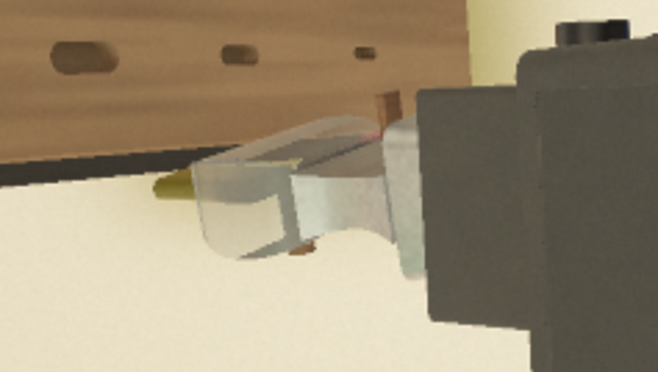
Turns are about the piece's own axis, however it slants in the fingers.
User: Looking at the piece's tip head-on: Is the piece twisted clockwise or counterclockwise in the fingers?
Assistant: Clockwise

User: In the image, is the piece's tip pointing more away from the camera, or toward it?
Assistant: Away

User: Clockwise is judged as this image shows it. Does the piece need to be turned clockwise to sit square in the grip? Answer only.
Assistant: Yes

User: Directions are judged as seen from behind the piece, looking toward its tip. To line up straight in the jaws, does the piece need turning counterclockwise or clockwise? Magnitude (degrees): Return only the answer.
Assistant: Clockwise, 10°

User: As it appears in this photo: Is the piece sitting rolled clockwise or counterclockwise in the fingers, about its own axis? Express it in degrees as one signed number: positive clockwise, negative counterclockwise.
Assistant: -10
